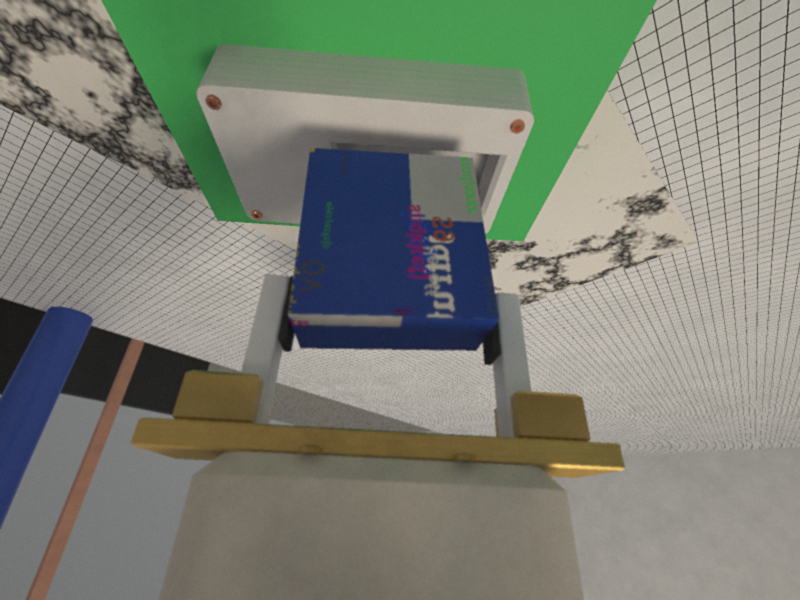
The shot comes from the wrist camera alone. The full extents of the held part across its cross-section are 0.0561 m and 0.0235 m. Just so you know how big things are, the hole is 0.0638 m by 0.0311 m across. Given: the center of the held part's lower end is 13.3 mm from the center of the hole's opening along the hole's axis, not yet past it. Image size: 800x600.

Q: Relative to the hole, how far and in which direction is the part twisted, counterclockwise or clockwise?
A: It's twisted 2° clockwise.
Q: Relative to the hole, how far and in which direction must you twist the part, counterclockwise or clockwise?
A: Twist it 2° counterclockwise.
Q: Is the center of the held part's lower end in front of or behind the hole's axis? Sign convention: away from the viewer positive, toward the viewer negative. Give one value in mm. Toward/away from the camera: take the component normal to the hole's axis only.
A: -14.3
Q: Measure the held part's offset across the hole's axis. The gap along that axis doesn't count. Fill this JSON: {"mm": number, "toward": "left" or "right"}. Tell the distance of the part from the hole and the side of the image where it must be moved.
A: {"mm": 9.7, "toward": "right"}
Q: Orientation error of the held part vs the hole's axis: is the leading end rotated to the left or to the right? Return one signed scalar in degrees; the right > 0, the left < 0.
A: -3
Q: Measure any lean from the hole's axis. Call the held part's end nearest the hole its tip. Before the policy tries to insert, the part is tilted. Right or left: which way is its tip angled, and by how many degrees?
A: Left, 3 degrees
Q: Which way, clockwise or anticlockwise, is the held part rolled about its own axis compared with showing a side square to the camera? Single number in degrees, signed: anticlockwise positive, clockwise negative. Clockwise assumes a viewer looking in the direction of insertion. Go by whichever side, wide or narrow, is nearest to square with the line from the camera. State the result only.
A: -5
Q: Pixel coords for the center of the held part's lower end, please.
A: [390, 178]
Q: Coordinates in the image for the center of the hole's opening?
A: [415, 182]
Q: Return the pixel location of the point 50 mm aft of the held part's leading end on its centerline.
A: [392, 295]
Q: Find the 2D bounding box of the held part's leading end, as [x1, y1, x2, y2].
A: [310, 147, 472, 204]
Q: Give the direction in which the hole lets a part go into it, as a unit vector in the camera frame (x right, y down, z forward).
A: [0.04, -0.87, 0.49]
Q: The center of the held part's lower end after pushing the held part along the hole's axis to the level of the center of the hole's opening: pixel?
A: [392, 153]
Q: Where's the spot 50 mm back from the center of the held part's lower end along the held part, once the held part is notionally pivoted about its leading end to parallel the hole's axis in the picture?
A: [382, 295]
